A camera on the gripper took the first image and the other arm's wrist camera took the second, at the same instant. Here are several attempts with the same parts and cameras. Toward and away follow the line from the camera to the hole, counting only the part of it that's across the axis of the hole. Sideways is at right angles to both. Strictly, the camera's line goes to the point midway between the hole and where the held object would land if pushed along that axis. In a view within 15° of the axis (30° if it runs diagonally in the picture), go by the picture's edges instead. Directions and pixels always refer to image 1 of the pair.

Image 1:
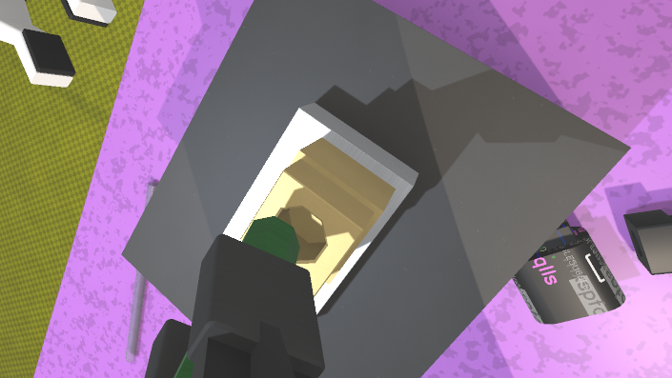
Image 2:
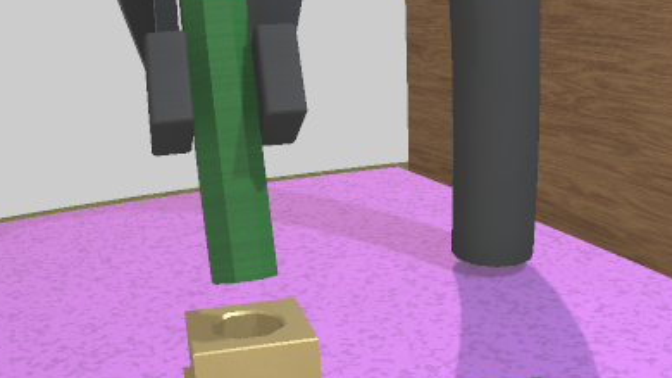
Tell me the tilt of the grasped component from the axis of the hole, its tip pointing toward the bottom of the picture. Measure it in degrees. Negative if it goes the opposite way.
-6
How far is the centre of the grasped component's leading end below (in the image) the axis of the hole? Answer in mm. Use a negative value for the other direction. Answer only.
-2.2
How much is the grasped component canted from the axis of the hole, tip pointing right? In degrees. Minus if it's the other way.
-12
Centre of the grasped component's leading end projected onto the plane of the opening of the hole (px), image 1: (287, 226)

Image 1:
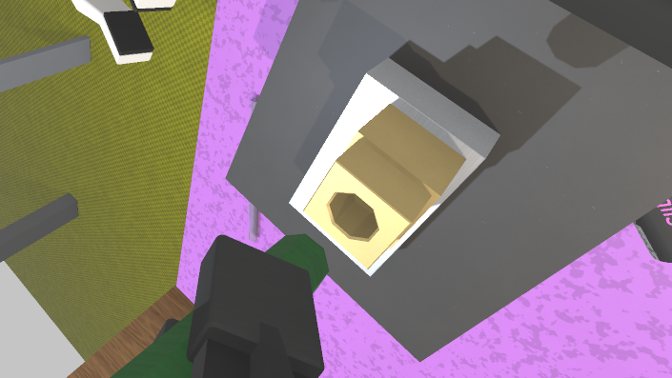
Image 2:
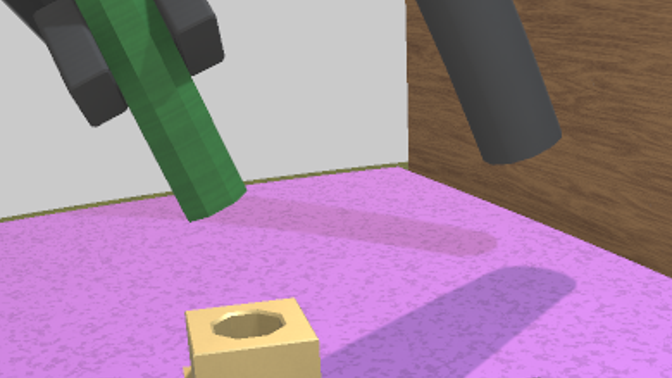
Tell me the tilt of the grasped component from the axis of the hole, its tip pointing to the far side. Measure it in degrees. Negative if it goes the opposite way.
+22
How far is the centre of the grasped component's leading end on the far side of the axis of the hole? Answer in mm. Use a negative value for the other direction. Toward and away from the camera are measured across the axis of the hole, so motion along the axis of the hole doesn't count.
-4.9
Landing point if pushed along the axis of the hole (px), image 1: (354, 204)

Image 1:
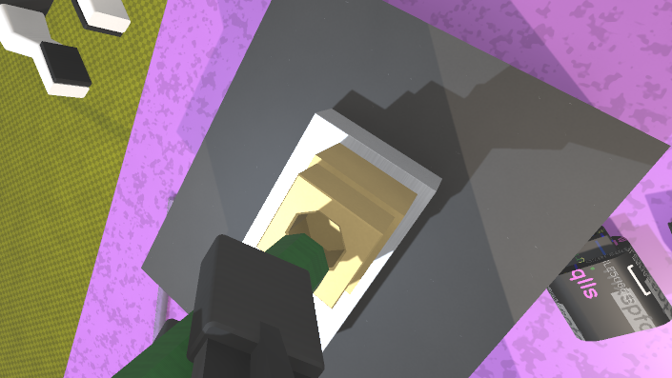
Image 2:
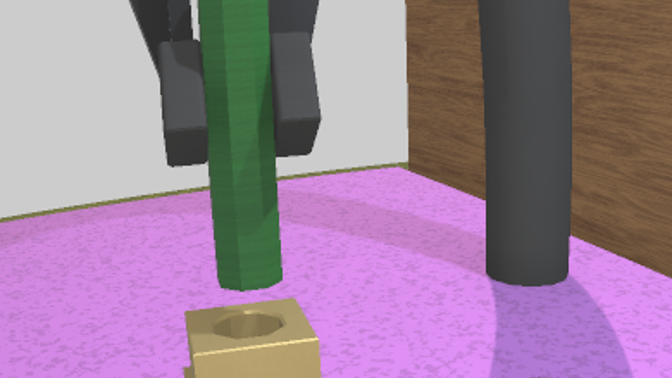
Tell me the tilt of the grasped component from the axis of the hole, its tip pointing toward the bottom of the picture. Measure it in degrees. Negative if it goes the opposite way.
0
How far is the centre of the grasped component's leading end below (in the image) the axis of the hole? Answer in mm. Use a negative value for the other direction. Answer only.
+1.7
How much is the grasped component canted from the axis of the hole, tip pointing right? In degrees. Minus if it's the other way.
0
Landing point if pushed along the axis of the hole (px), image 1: (314, 247)

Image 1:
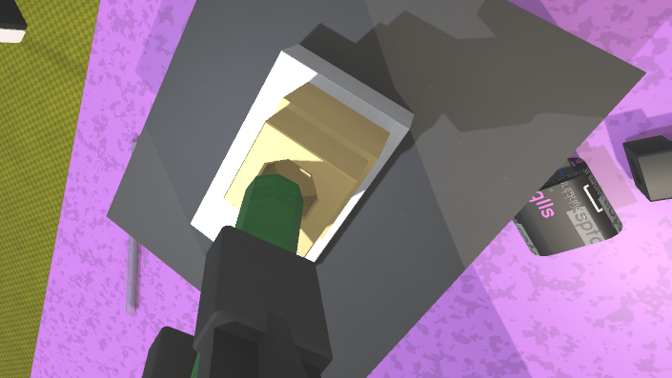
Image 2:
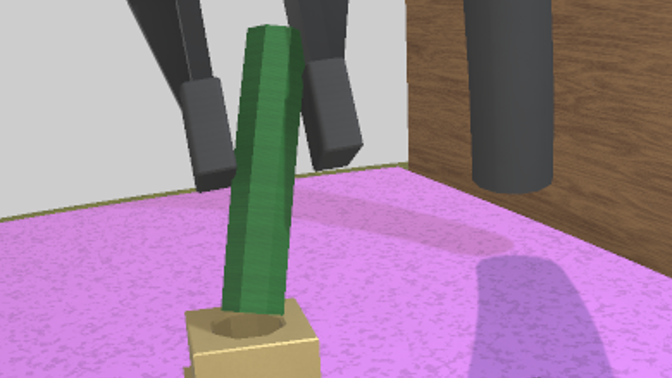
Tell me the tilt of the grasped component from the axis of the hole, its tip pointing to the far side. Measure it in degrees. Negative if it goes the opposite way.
-9
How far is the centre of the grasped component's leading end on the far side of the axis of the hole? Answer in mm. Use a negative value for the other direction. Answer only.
+1.2
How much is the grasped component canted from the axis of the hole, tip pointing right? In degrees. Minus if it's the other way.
-20
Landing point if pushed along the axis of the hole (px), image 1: (278, 190)

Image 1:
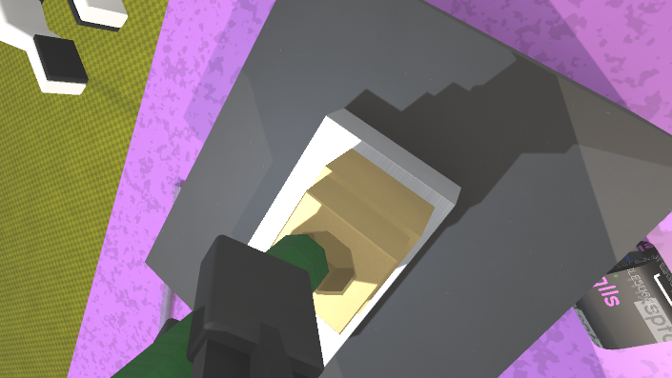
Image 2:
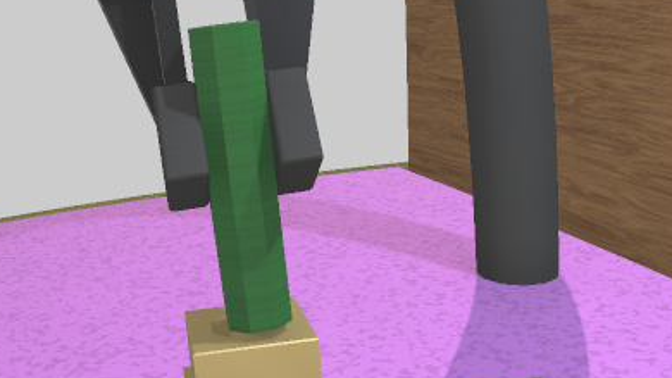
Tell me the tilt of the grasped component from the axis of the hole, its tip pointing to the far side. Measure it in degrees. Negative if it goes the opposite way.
+3
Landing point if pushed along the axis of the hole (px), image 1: (304, 257)
